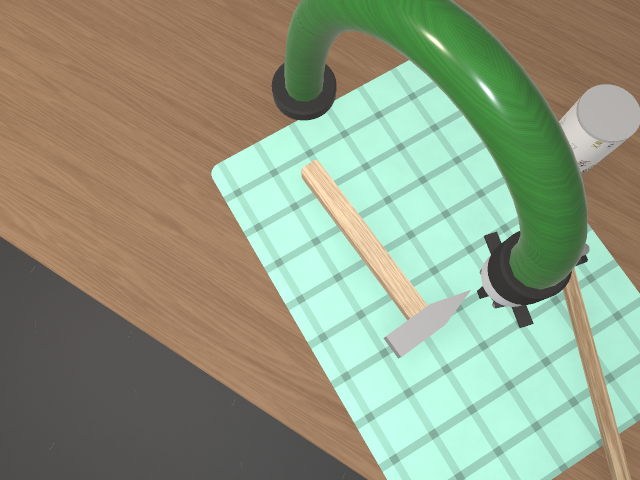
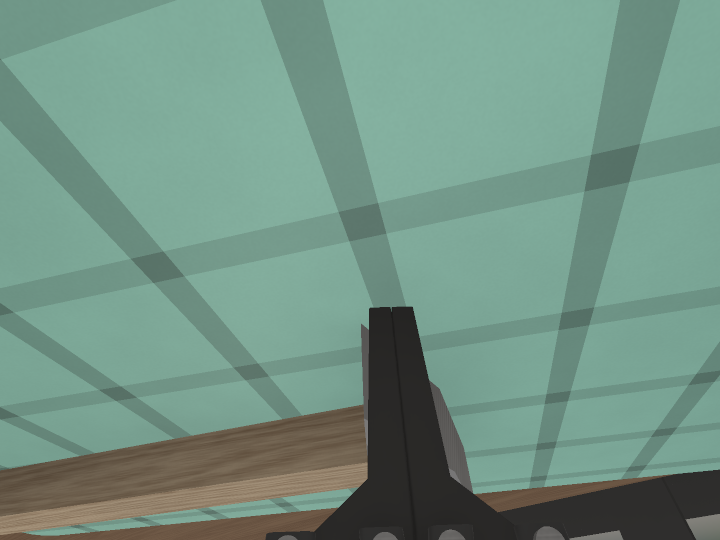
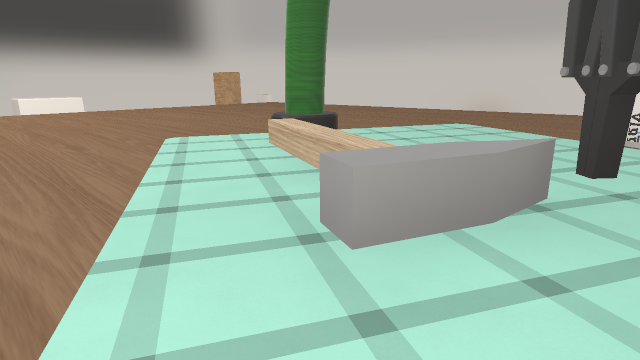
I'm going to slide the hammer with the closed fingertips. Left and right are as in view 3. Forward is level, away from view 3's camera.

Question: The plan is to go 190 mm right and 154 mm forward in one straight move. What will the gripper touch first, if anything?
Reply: The can
